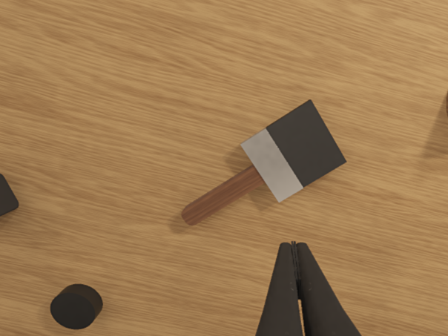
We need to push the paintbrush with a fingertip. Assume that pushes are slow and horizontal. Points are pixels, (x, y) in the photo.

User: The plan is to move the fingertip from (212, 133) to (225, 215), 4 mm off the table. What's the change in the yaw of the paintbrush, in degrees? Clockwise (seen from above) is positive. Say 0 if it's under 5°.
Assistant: -21
